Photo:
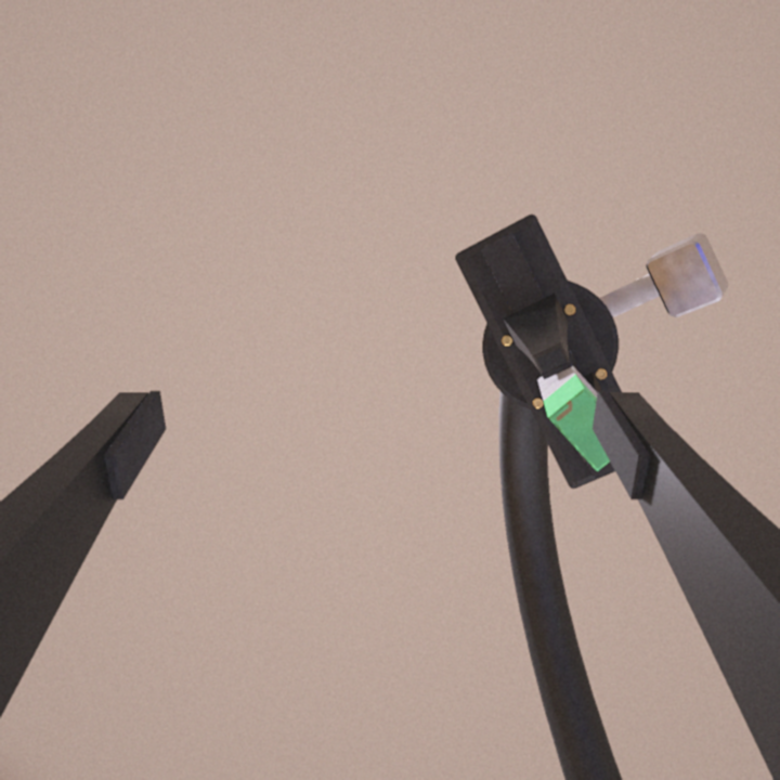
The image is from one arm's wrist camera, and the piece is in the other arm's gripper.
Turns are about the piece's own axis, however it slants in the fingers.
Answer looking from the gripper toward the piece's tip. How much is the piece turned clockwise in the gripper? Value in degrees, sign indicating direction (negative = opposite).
15
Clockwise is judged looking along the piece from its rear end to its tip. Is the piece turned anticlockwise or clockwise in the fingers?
Clockwise
